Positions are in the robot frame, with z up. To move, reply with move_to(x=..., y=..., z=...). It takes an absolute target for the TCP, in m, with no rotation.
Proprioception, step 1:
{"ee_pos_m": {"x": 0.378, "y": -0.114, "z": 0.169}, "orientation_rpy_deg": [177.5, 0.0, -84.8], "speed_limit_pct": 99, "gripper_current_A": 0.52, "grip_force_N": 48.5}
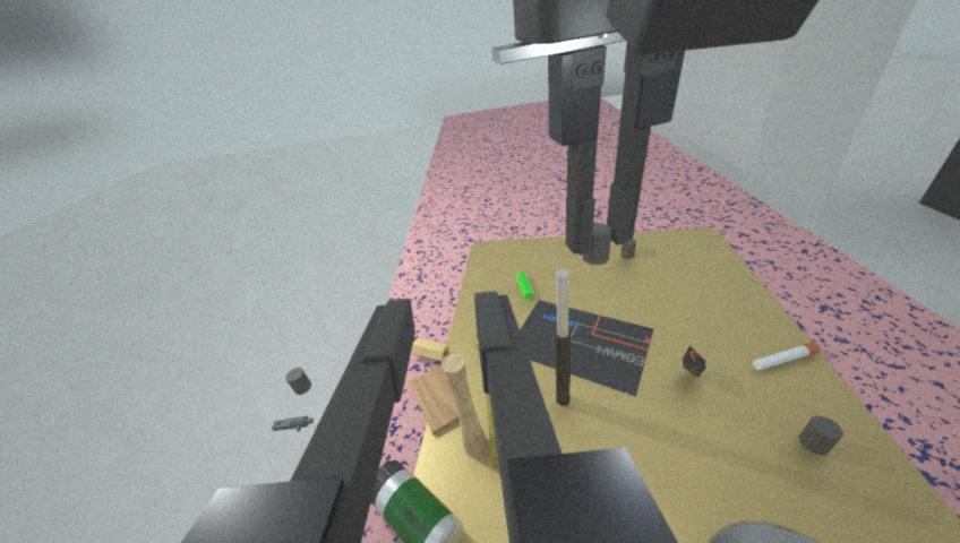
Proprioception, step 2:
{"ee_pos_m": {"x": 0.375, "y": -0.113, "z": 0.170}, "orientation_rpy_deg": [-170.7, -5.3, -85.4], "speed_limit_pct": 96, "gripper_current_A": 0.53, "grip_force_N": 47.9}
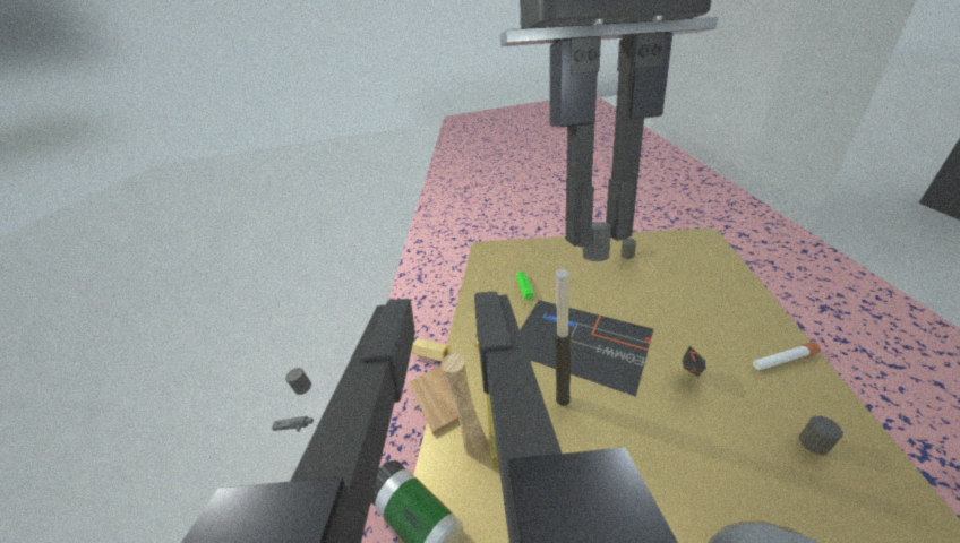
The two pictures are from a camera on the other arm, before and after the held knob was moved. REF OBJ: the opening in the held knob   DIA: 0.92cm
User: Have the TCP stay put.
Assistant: move_to(x=0.375, y=-0.113, z=0.170)
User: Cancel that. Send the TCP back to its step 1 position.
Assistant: move_to(x=0.378, y=-0.114, z=0.169)
